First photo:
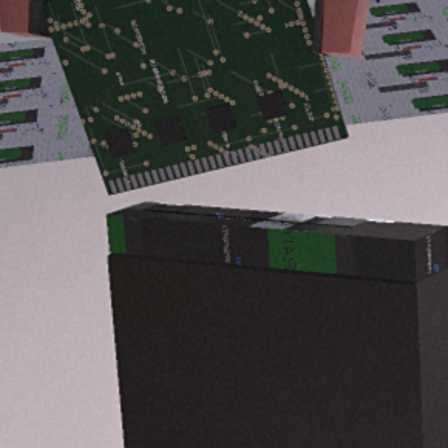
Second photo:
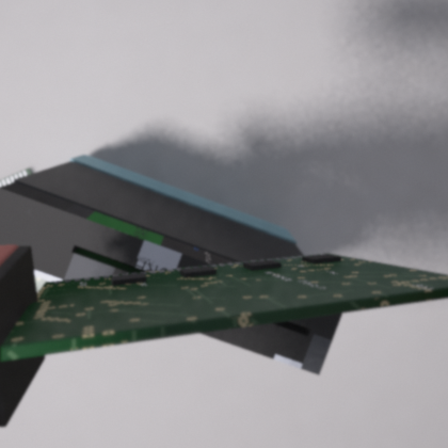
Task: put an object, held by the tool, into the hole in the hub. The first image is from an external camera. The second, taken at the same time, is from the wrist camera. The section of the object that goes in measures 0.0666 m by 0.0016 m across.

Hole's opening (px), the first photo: (245, 218)
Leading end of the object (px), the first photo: (227, 166)
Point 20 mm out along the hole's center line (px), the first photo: (240, 143)
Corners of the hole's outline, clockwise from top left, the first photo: (144, 210), (148, 209), (352, 226), (348, 227)
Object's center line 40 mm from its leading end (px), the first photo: (179, 20)
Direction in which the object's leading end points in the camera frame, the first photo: [0.27, 0.84, 0.48]
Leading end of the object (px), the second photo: (197, 269)
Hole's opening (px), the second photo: (193, 291)
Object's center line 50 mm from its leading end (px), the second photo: (271, 311)
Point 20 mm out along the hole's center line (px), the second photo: (191, 322)
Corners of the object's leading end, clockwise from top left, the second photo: (51, 281), (322, 253), (323, 260), (51, 288)
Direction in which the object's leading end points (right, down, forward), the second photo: [-0.27, 0.16, 0.95]
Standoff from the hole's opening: 16.1 mm
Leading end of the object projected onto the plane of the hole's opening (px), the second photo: (198, 251)
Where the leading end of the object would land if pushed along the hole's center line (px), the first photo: (231, 226)
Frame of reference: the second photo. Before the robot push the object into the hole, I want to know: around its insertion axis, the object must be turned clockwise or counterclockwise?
Clockwise
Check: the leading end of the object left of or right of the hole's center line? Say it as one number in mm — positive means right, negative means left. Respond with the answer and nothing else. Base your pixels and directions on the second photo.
0.9
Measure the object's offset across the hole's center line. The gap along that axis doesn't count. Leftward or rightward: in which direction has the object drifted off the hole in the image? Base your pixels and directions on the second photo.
Rightward
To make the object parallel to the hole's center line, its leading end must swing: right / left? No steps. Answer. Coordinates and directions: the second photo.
Right
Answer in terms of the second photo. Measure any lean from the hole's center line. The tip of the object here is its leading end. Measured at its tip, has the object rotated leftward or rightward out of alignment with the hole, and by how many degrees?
Leftward, 11.6°
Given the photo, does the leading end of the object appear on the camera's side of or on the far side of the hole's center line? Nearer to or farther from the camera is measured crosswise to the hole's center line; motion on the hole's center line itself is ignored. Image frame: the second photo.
Camera's side
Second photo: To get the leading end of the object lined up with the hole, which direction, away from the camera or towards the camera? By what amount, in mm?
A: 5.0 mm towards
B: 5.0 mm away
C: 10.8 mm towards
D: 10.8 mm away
D
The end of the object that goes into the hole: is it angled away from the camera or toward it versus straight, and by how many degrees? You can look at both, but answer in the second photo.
Away from the camera, 11.0°
